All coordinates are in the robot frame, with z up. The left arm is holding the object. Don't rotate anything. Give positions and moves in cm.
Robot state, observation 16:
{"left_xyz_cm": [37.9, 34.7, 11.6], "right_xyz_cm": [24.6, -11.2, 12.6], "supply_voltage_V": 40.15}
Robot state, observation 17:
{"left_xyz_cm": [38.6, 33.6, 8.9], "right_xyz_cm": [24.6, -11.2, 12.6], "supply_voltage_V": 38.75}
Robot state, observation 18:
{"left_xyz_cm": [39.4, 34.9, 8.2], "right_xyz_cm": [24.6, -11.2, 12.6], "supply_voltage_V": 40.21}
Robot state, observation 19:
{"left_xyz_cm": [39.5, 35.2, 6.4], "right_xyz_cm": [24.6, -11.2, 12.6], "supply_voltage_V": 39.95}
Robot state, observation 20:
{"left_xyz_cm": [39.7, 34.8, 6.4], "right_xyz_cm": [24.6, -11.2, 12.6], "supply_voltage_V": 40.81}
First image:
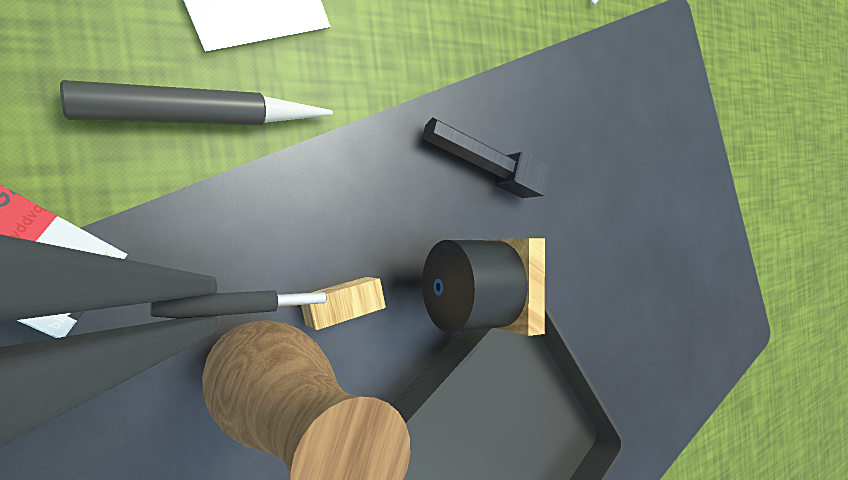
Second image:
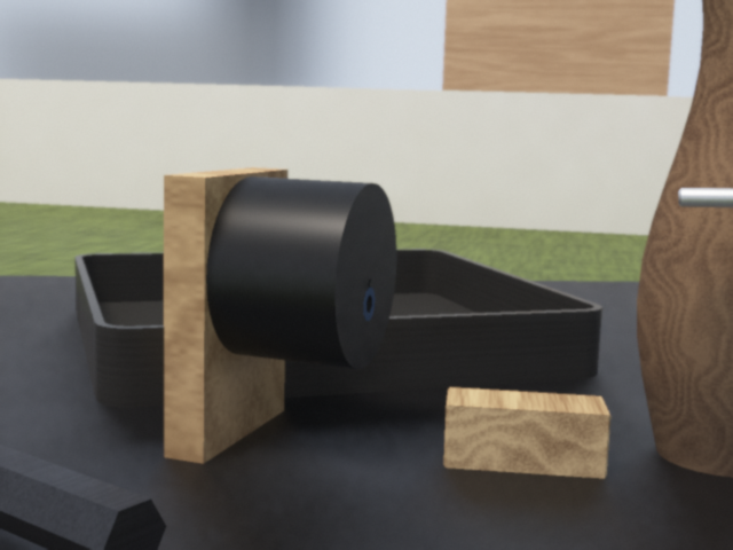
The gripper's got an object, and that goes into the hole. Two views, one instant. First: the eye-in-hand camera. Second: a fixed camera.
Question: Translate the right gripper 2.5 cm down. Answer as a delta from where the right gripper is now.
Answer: [0.0, 0.0, -2.5]
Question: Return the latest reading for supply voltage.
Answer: 40.81 V
